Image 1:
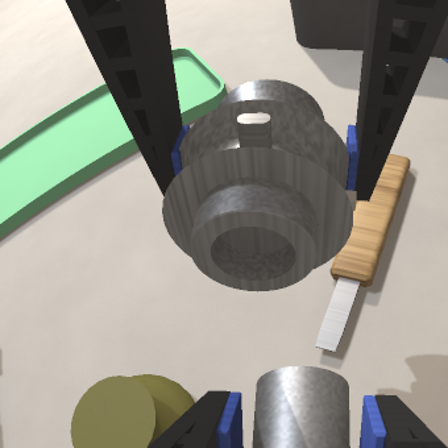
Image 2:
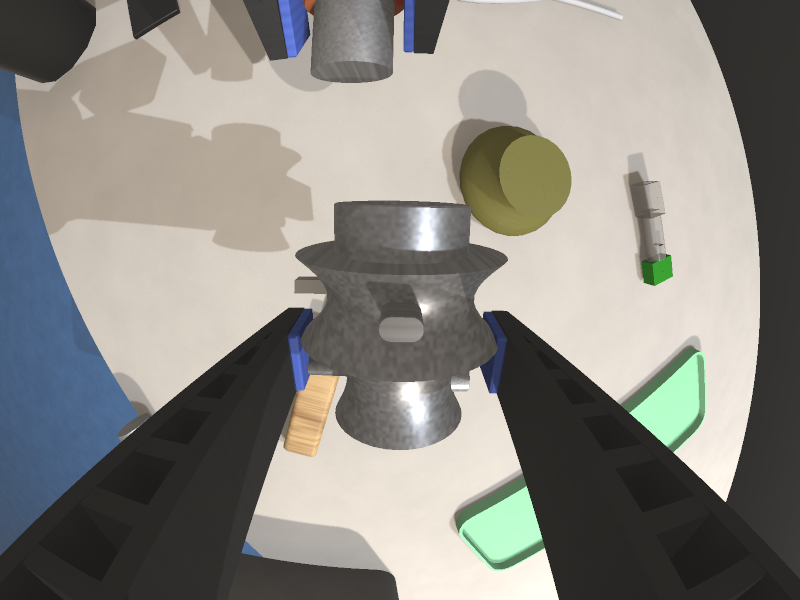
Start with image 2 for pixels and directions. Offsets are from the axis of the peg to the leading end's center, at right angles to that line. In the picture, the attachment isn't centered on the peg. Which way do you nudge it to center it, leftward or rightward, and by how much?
Leftward, 12 mm

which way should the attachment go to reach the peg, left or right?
left

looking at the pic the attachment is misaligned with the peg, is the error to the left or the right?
to the right

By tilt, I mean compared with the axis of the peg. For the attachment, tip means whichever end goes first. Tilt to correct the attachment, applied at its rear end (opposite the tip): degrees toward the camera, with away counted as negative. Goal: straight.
-2°

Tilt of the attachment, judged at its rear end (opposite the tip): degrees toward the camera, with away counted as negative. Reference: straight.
2°

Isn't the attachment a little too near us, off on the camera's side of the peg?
Yes

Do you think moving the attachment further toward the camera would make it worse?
Yes
